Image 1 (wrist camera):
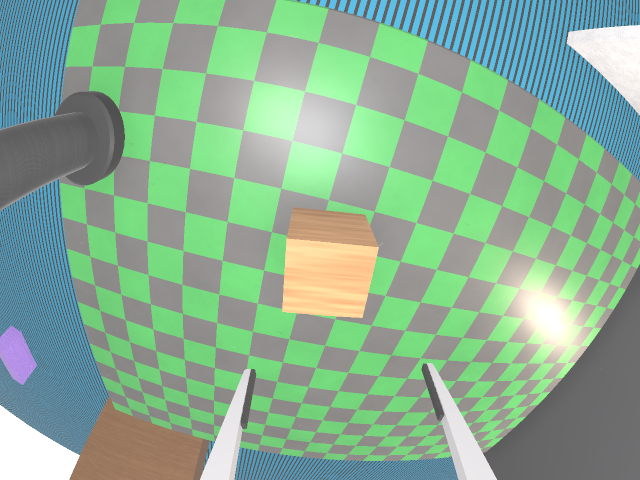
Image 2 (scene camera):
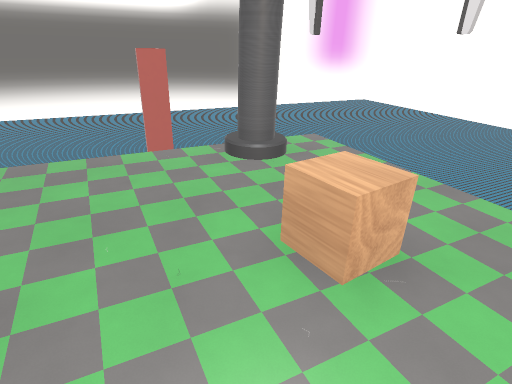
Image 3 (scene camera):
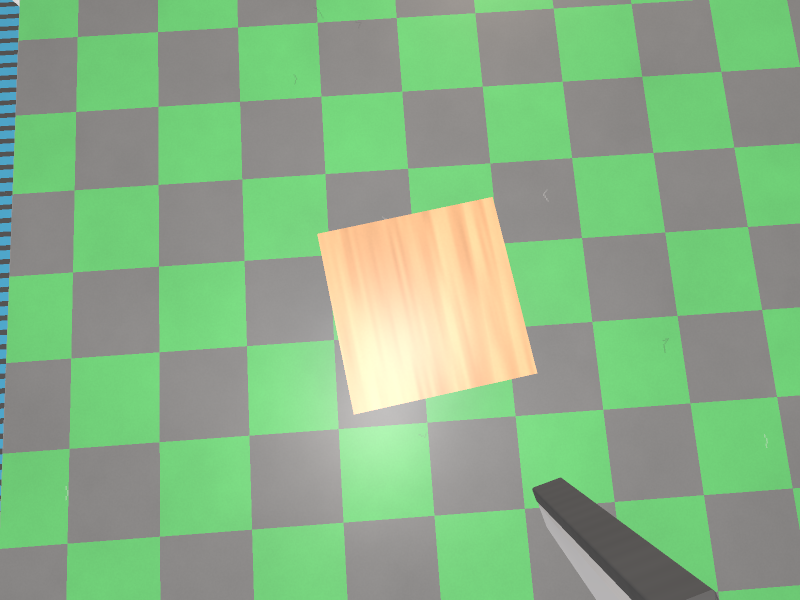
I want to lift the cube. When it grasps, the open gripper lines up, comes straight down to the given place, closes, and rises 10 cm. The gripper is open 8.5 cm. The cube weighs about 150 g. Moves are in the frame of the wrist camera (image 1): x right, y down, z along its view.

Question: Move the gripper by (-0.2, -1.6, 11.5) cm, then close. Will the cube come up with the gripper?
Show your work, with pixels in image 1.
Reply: Open fingertips: (280, 298) and (378, 296)
Their height above the table: 3.5 cm
Way in: clear.
The fingers overlap it by 2.8 cm from their tips.
They meet a corner or a slope.
That's too steep for friction to hold.
Answer: No

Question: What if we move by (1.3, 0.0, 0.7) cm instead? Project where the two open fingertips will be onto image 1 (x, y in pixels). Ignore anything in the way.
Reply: (283, 366) and (440, 358)

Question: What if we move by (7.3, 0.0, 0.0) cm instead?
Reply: (400, 370) and (531, 349)

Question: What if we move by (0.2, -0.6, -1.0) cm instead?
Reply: (255, 368) and (433, 362)
